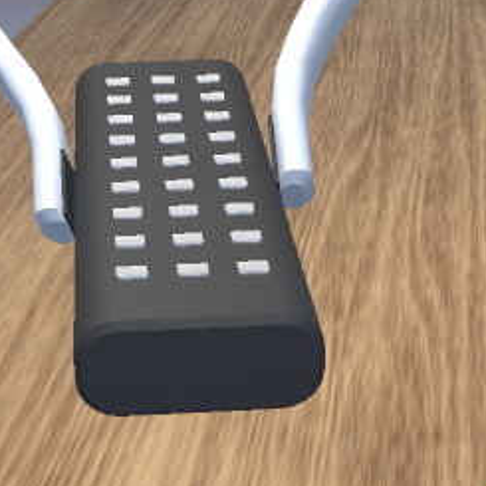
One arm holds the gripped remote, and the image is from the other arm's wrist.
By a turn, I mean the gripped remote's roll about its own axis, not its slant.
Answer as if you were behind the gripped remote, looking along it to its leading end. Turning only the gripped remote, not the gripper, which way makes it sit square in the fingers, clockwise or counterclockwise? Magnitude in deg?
Clockwise, 10°

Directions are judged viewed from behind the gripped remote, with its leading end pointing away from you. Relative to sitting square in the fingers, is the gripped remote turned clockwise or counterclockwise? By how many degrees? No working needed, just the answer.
Counterclockwise, 10°
